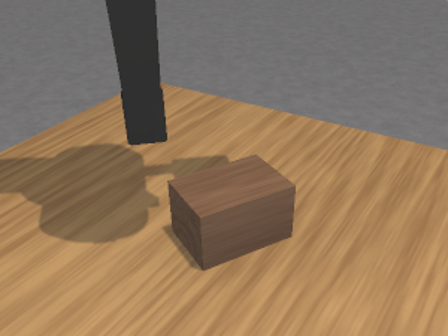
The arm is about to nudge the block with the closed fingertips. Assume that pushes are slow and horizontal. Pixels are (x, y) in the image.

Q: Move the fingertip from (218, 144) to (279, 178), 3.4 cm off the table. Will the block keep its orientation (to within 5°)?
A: No
